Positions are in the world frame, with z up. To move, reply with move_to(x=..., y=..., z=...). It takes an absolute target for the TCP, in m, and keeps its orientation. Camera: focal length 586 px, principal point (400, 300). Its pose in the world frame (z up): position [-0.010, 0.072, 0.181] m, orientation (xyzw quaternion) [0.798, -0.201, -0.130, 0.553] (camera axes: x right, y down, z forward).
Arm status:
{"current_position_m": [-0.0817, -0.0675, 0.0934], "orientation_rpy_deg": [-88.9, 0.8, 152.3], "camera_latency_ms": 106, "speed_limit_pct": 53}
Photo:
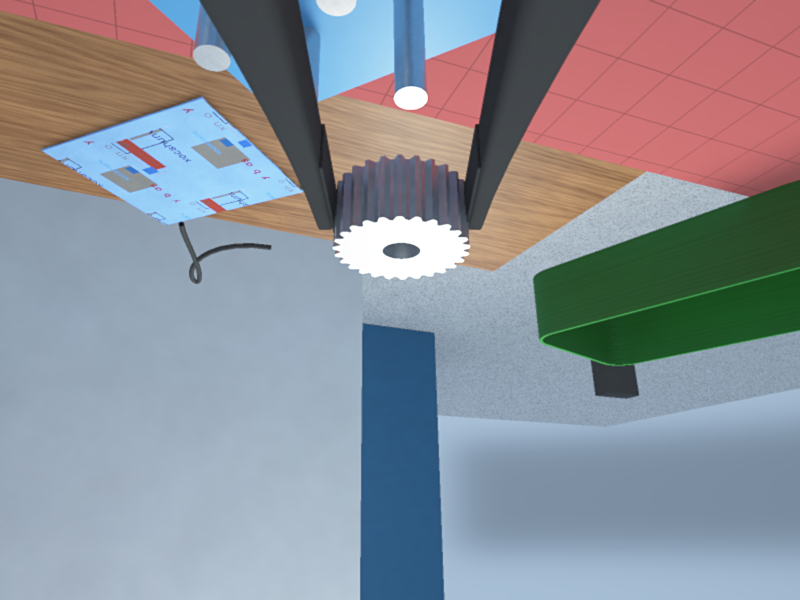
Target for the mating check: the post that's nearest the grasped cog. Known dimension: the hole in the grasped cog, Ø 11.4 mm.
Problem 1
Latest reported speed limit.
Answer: 53%
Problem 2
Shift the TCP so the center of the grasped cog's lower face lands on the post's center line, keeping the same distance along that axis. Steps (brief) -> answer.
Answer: Now at [-0.0817, -0.0675, 0.0934]
Move by [0.0018, -0.0046, 0.0000]
x: -0.0817 + 0.0018 = -0.0799
y: -0.0675 - 0.0046 = -0.0721
z: 0.0934 + 0.0000 = 0.0934
So: move_to(x=-0.0799, y=-0.0721, z=0.0934)
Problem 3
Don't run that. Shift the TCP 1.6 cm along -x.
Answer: move_to(x=-0.0977, y=-0.0675, z=0.0934)
